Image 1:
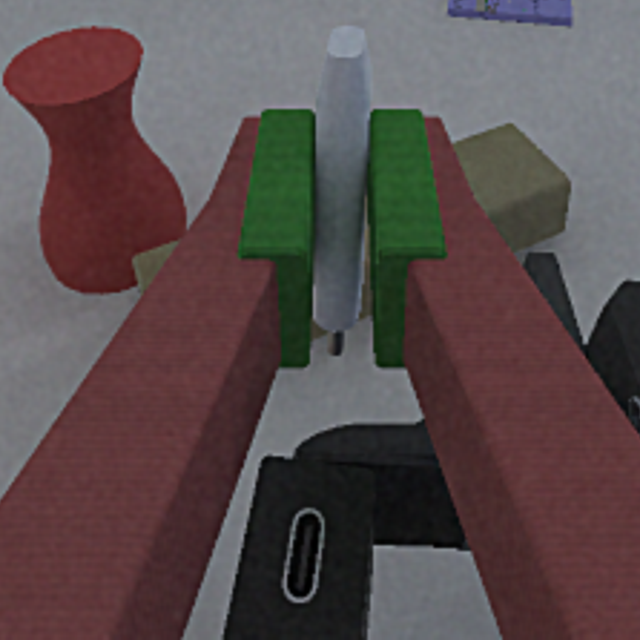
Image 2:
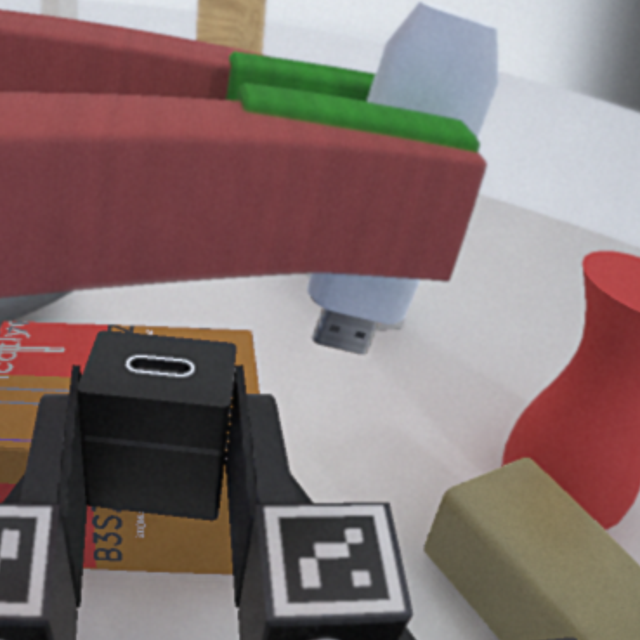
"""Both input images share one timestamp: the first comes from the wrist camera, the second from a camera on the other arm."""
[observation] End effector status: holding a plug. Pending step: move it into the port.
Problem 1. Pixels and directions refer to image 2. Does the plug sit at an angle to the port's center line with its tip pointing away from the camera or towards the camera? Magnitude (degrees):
away, 1°
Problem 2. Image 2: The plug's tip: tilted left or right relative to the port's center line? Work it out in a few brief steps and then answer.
Tip at (339, 345)
30 mm back along its center line: (412, 149)
If it were straight, that would be at (373, 139)
The difference has a component of 39.5 px right
At about 8.27 px/mm, that's 39.5 / 8.27 = 4.8 mm
Its back end leans asin(4.8 / 30) = 9° that way, so its tip points left
Answer: left
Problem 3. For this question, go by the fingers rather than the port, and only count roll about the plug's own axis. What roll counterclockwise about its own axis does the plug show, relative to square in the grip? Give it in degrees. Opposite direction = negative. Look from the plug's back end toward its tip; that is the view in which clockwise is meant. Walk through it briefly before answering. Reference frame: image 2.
Across its tip, its midline runs from (311, 339) to (367, 352)
Square in the fingers, that would run from (311, 341) to (366, 350)
So it's rolled about 6° clockwise
Answer: -6
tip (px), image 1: (337, 334)
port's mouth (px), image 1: (304, 553)
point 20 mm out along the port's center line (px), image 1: (297, 464)
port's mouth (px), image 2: (160, 365)
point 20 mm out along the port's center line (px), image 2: (163, 242)
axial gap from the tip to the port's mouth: 7.2 mm
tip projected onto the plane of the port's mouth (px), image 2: (331, 387)
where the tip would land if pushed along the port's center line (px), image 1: (338, 364)
